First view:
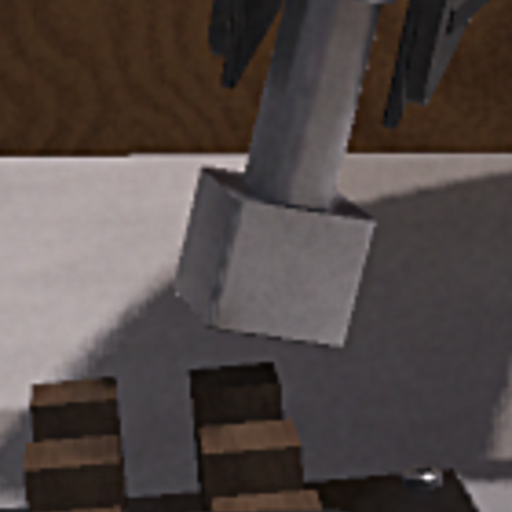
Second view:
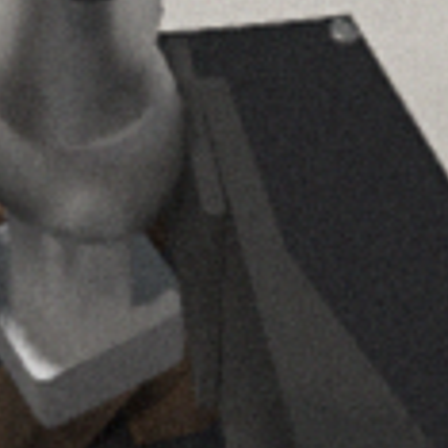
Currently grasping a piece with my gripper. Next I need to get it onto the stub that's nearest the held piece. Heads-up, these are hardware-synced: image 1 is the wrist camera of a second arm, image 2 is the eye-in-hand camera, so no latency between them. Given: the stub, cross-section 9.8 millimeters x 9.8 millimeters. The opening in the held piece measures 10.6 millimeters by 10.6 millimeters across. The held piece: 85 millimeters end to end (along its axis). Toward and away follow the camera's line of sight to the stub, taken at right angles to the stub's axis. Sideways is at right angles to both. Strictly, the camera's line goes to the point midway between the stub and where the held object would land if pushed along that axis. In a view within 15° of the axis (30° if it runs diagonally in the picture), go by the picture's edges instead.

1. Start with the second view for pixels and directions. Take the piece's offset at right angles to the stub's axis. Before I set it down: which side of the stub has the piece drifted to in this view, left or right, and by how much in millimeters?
Left, 1.8 millimeters
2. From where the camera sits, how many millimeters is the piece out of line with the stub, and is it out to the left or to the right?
1.8 mm, to the left
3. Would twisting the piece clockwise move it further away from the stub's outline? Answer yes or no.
No
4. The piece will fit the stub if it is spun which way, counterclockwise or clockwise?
clockwise
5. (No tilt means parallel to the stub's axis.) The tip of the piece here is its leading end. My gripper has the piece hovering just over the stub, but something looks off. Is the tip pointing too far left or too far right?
Too far right.
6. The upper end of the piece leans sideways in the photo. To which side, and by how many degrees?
Left, 13°
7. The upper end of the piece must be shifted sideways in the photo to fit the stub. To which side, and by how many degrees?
Right, 13°
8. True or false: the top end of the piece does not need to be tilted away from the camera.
False
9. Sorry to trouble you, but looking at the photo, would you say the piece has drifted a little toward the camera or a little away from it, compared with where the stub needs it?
toward
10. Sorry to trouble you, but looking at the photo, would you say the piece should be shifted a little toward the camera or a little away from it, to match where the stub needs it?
away
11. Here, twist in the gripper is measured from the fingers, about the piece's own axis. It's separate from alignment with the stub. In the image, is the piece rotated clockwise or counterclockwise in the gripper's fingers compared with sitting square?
counterclockwise
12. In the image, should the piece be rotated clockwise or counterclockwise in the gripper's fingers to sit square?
clockwise
